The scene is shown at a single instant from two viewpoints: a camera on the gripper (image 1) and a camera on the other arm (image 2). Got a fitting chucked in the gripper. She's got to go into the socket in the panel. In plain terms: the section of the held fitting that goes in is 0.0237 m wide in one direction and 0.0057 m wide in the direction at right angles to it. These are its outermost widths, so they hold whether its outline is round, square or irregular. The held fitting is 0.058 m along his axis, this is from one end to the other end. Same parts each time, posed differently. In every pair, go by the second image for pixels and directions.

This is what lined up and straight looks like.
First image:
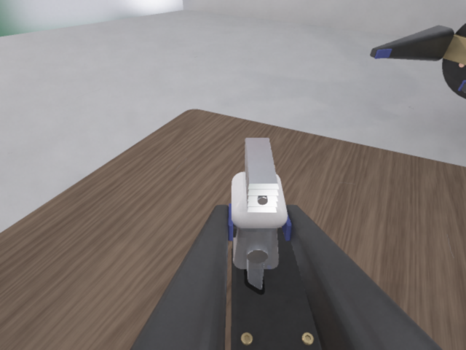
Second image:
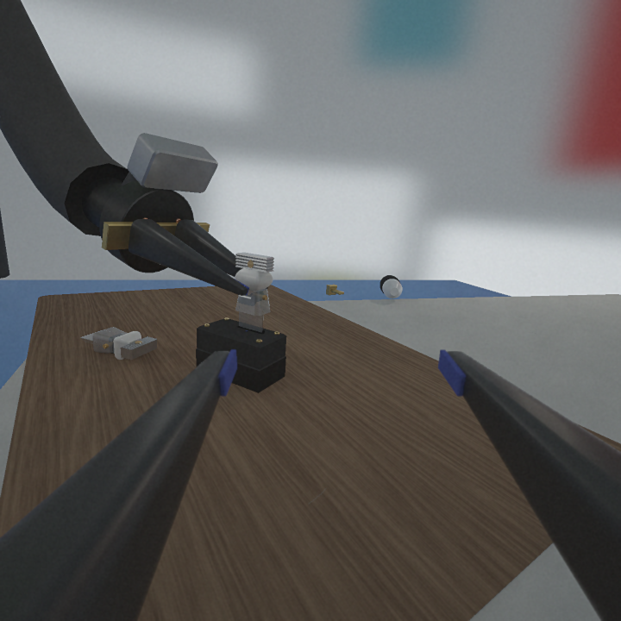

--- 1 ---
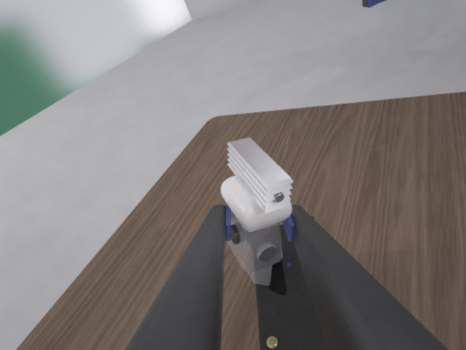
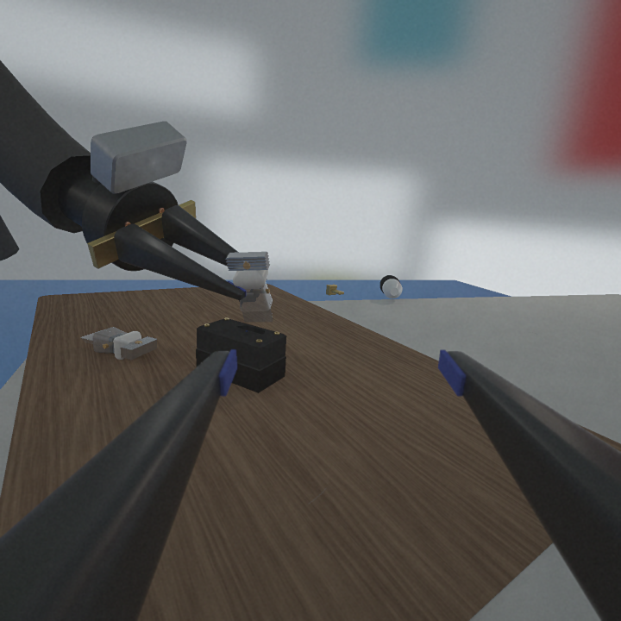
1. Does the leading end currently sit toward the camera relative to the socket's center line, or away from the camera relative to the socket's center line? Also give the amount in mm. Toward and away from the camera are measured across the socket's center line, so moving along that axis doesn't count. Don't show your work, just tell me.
Away, 7.3 mm
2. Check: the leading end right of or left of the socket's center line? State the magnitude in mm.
Right, 5.3 mm
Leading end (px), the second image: [259, 320]

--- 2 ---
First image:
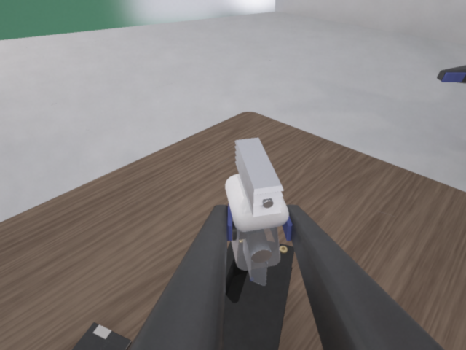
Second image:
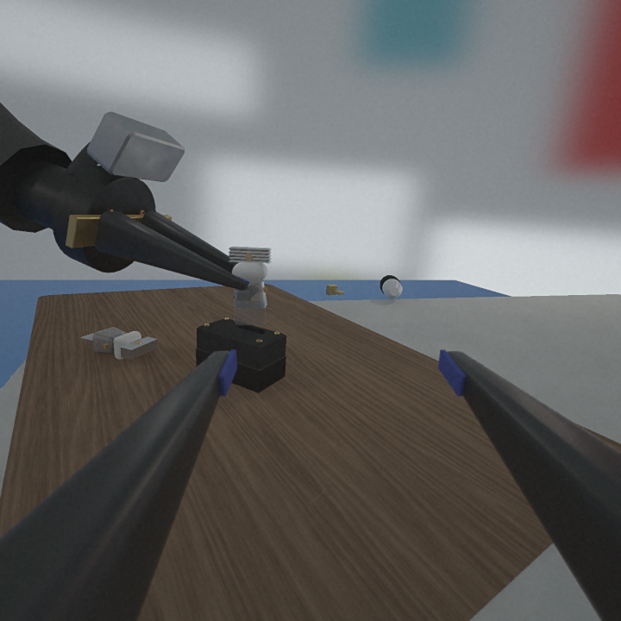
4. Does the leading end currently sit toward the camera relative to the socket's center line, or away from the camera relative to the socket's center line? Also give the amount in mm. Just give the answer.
Toward, 7.1 mm
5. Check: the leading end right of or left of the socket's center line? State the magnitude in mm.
Left, 1.5 mm
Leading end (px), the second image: [250, 324]

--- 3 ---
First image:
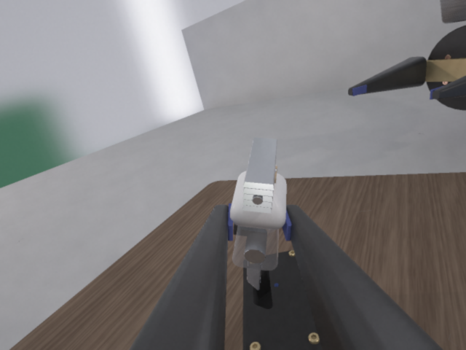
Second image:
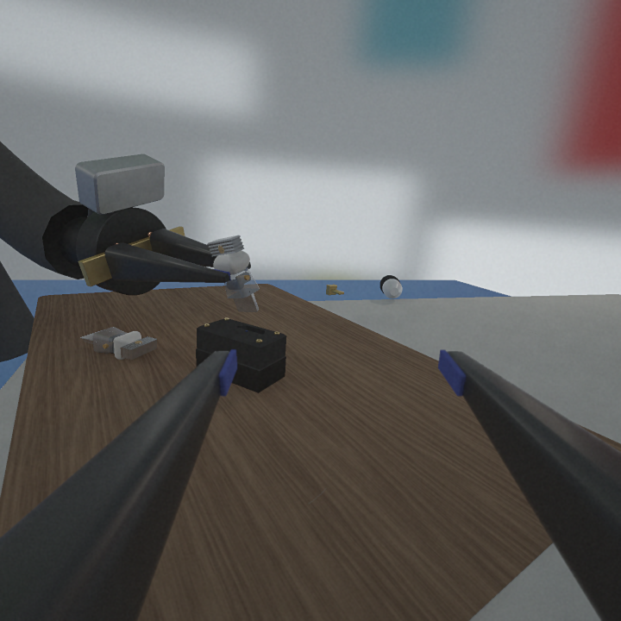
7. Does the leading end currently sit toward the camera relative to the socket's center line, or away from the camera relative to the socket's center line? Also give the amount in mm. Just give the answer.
Away, 1.7 mm
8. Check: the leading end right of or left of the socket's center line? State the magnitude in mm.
Left, 2.3 mm
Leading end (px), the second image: [250, 310]

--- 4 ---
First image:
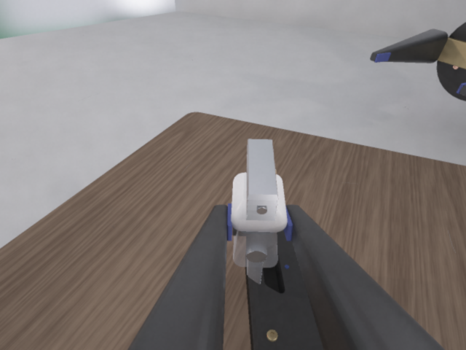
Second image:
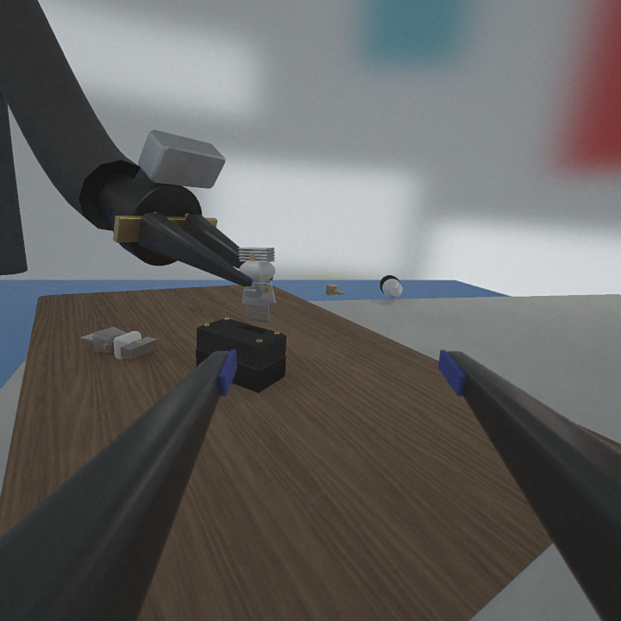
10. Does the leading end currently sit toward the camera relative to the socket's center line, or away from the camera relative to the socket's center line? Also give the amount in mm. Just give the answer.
Away, 6.8 mm
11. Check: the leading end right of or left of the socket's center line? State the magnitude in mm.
Right, 5.6 mm
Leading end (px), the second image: [259, 320]
